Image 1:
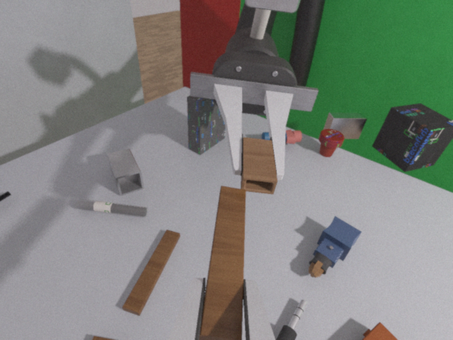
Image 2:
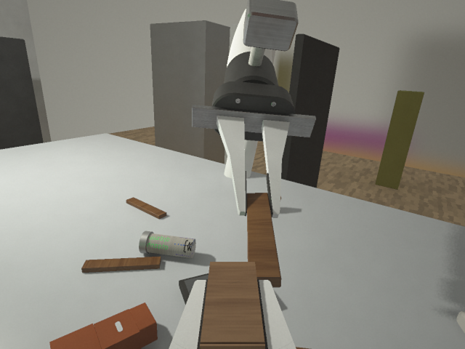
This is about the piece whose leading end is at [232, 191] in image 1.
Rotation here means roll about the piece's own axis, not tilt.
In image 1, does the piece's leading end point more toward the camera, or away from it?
Away

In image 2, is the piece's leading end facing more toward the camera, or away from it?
Toward

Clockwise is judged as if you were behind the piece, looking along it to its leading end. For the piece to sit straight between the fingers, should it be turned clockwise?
No
